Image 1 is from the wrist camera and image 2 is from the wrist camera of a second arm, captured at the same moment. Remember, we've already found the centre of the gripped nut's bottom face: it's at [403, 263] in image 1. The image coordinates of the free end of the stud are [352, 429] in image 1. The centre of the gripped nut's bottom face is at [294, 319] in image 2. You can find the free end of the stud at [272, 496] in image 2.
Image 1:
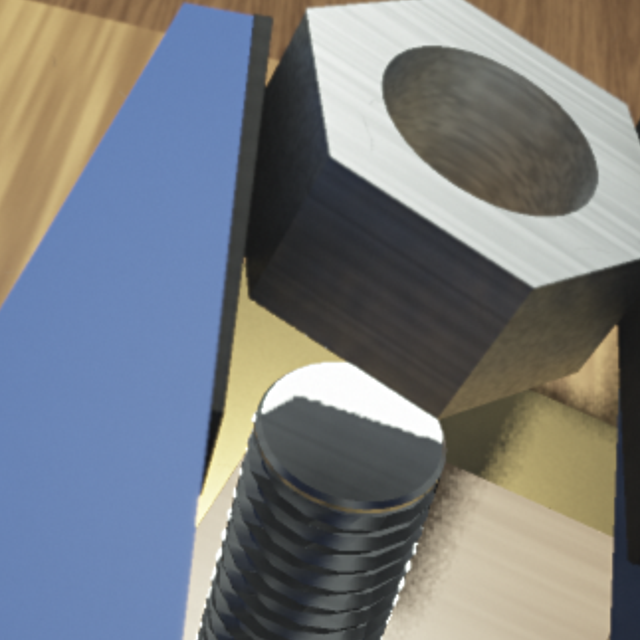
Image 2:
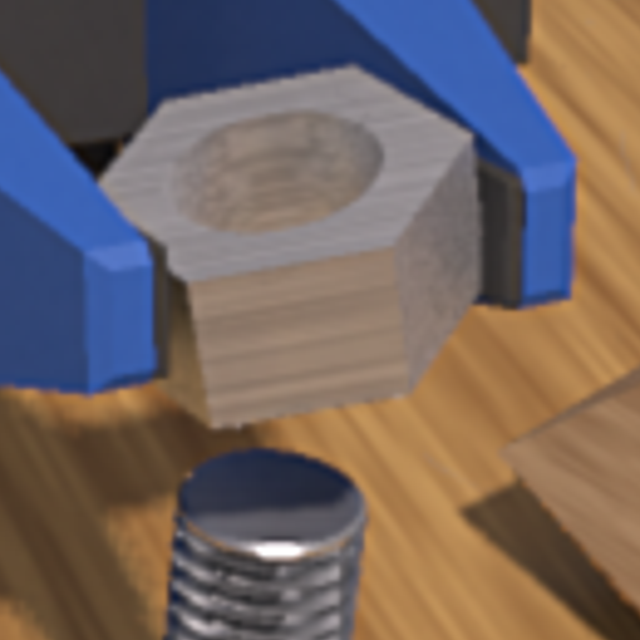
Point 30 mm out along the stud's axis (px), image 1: [446, 128]
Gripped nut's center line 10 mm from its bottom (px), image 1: [466, 165]
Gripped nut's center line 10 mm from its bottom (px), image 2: [279, 211]
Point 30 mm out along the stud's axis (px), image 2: [306, 165]
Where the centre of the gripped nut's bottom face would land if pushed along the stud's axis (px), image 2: [275, 501]
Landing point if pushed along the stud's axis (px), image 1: [353, 422]

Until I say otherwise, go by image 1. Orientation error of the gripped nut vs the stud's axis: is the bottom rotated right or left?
Left

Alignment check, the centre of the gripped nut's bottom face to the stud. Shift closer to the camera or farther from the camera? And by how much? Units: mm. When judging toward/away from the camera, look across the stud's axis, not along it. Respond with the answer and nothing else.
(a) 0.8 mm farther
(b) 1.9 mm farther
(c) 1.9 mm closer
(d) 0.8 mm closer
d

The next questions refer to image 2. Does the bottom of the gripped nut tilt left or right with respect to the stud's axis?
Right

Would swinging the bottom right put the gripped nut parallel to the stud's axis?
No
